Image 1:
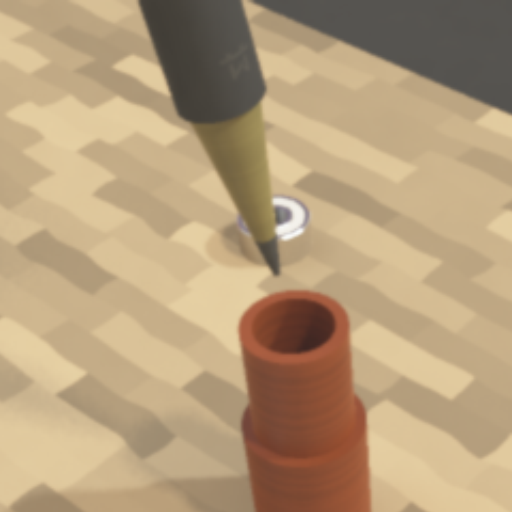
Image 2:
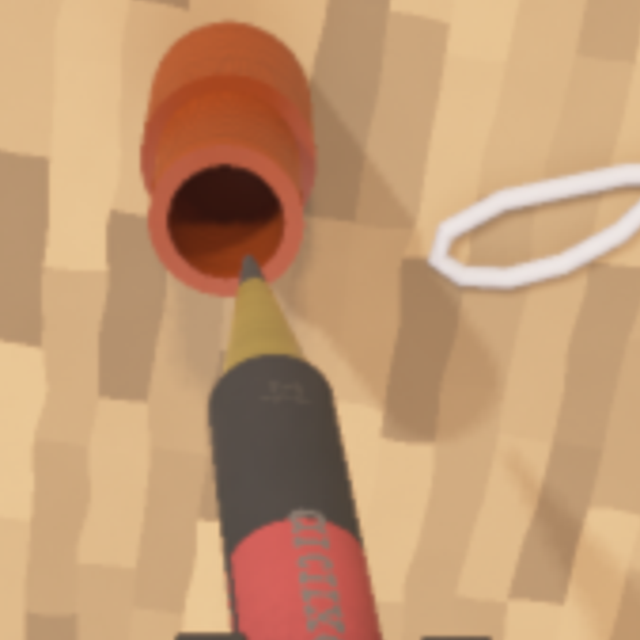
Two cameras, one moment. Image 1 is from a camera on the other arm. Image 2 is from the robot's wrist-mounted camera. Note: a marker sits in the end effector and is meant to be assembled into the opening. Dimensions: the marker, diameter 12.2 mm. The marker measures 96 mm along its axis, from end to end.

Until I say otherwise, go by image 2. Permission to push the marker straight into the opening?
No. Swing the marker's back end 5 deg to the left and 8 deg toward the viewer, pivoting on its leading end. Shift the marker 2.6 mm to the left. Then guide it straight in.
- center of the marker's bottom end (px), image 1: x=277, y=274
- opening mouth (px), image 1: x=293, y=325
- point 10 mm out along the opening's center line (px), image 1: x=288, y=275
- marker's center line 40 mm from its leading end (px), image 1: x=194, y=15
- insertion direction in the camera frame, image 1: [0.01, 0.64, 0.77]
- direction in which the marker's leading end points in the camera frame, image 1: [0.17, 0.64, 0.75]
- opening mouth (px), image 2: x=226, y=222
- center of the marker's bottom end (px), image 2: x=249, y=260
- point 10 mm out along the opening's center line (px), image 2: x=224, y=254
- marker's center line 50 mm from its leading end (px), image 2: x=292, y=544
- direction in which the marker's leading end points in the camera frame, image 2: [-0.12, -0.64, 0.76]
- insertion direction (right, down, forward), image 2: [-0.05, -0.53, 0.85]
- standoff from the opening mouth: 12.0 mm
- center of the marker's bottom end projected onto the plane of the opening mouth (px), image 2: x=249, y=222
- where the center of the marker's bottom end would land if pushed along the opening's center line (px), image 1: x=284, y=335
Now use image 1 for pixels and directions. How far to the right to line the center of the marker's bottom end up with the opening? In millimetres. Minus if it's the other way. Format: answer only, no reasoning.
1.7
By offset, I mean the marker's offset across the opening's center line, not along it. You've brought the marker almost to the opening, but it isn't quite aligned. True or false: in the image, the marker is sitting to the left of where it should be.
True
